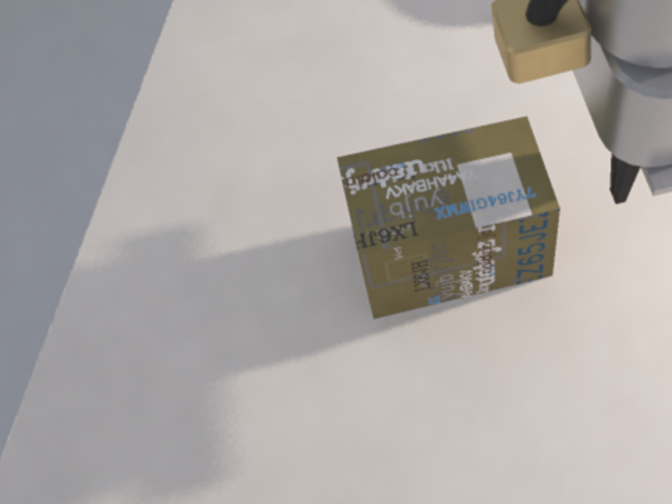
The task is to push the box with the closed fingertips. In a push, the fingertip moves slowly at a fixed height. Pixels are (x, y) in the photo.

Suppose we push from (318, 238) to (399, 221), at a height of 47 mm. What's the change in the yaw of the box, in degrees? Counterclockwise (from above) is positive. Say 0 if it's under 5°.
0
